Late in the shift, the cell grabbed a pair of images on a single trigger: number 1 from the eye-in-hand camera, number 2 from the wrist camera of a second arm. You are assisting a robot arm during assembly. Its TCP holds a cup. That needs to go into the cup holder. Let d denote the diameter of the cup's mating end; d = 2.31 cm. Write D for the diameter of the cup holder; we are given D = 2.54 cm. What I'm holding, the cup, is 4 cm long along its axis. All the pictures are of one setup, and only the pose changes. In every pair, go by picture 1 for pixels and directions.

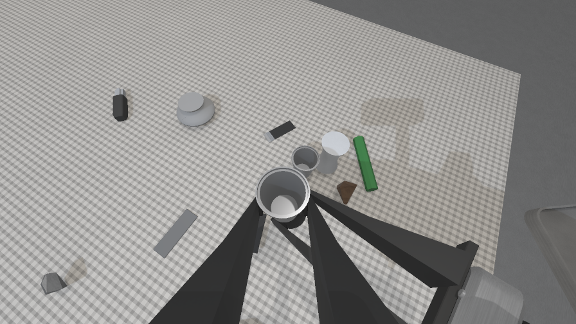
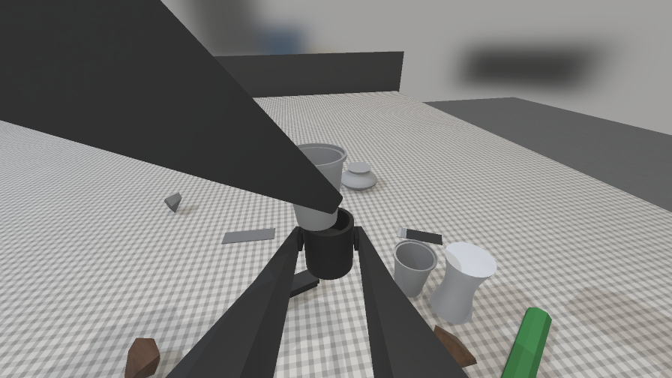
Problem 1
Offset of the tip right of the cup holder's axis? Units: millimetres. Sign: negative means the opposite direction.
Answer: -5.0
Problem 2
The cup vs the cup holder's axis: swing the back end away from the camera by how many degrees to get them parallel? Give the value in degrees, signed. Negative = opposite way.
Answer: 0
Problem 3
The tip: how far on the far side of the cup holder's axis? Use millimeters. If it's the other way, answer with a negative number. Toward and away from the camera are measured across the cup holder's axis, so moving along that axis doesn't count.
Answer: -4.1
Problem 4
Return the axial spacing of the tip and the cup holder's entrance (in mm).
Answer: 0.2

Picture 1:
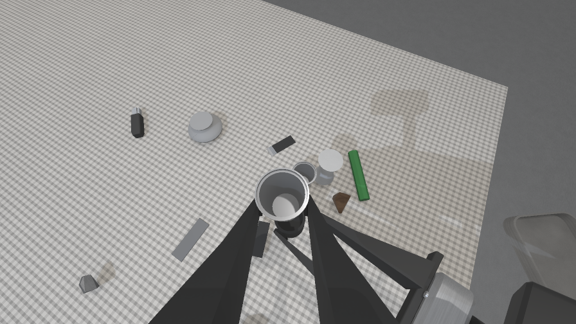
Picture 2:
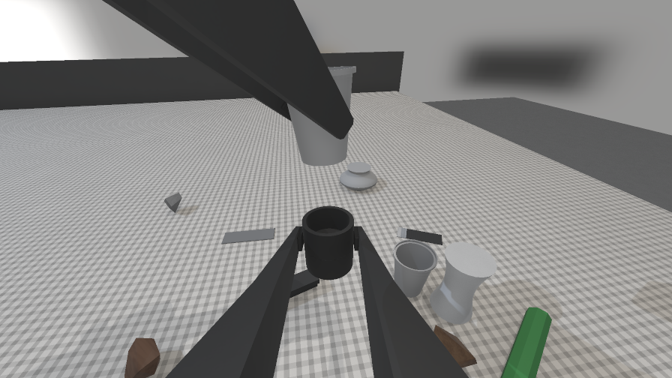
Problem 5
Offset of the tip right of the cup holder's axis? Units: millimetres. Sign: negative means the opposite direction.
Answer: -2.4
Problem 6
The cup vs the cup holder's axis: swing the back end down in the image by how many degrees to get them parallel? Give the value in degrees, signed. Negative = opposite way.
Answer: -2
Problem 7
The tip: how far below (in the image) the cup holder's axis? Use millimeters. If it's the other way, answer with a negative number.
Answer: -0.9
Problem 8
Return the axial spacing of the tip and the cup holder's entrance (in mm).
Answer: 37.2
